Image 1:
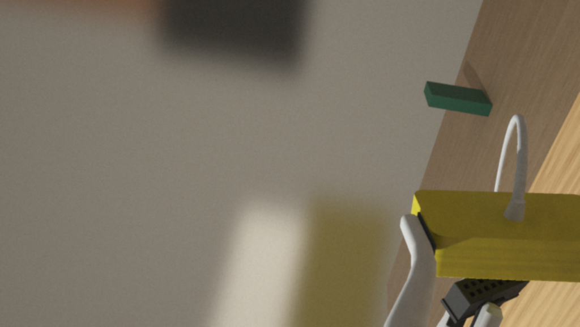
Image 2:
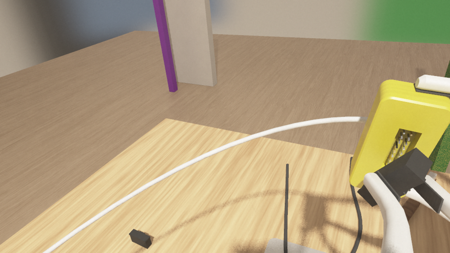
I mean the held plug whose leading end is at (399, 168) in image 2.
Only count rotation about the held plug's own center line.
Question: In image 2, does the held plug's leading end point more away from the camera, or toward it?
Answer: Away
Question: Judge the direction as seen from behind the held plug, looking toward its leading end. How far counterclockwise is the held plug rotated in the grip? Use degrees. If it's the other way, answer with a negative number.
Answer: -25
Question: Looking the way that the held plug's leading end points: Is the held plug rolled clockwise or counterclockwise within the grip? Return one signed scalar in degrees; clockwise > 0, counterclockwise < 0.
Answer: +25
